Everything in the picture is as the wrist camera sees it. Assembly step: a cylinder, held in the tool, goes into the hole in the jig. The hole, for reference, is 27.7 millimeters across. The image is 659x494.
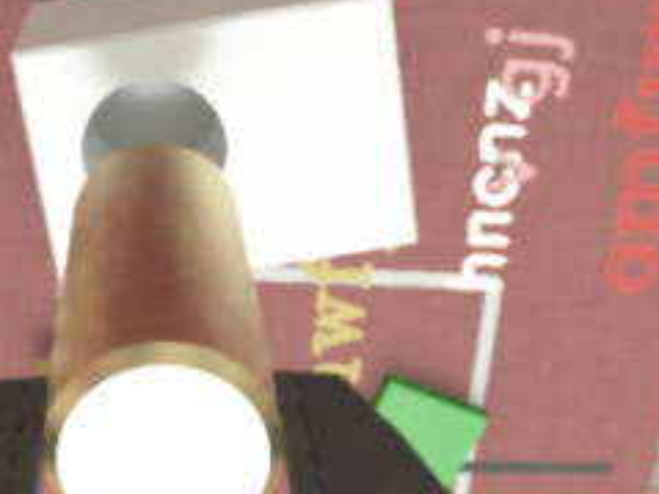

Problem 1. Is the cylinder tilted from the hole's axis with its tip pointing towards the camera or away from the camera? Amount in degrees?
0 deg
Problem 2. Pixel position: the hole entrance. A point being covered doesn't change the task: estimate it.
[154, 150]
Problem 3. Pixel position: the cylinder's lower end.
[155, 219]
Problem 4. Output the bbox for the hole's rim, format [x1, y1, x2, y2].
[80, 78, 228, 220]
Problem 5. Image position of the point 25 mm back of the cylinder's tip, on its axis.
[157, 281]
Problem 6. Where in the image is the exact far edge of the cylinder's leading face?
[157, 285]
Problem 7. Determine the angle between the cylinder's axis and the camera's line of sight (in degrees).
21
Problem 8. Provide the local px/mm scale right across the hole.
5.4
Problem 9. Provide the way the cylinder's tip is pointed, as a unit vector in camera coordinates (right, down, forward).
[-0.10, -0.45, 0.89]
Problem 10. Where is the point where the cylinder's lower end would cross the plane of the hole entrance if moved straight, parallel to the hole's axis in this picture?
[154, 150]
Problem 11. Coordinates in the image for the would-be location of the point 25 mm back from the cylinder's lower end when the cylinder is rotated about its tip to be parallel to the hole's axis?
[157, 281]
